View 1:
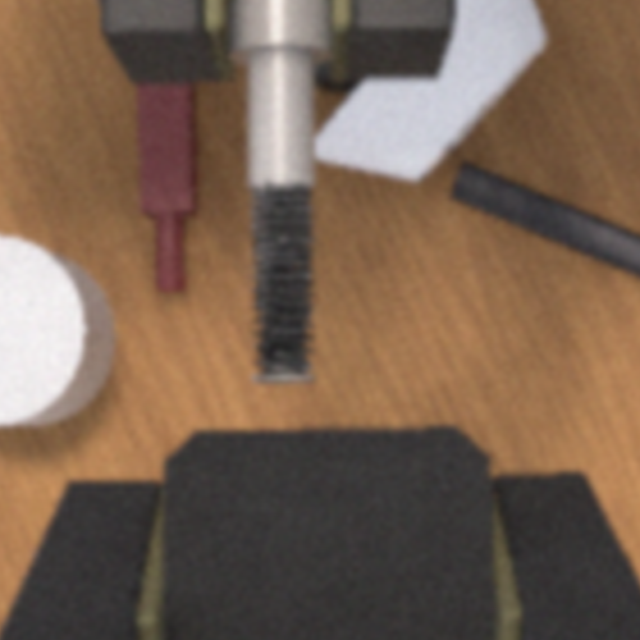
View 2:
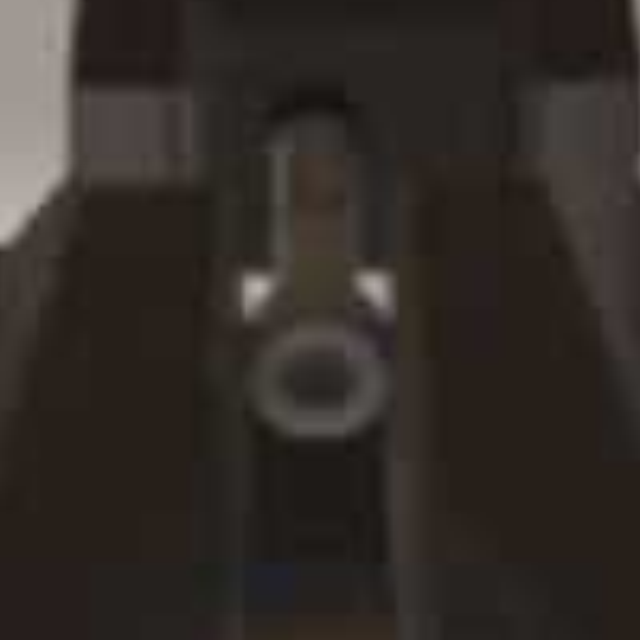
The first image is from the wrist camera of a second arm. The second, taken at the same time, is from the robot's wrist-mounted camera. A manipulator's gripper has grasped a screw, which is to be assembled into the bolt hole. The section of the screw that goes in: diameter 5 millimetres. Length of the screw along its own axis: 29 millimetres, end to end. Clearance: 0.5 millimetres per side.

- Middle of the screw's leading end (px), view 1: (284, 382)
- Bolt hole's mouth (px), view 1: (289, 428)
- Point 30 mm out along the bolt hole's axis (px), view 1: (284, 25)
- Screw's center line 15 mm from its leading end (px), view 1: (282, 177)
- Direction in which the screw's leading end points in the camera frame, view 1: [0.02, 0.98, -0.17]
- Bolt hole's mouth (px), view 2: (318, 123)
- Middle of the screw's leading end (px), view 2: (314, 148)
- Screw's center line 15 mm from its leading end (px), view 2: (316, 257)
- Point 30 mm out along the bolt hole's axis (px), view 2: (323, 354)
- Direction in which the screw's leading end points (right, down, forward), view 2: [-0.02, -0.26, 0.97]
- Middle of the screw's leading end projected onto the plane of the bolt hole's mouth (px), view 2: (313, 126)
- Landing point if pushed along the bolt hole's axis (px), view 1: (285, 428)

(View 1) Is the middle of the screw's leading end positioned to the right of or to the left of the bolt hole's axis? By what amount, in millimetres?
0.3 mm left

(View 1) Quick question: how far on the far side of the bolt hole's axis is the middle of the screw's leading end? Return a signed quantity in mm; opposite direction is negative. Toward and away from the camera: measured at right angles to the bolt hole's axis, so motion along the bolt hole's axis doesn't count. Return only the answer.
-0.2

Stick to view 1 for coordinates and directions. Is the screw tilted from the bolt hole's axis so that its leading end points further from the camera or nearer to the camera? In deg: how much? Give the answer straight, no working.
0°

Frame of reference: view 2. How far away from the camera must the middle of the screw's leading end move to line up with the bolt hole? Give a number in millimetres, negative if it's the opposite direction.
-0.2

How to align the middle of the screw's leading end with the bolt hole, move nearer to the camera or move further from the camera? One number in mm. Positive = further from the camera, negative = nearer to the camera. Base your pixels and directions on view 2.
-0.2
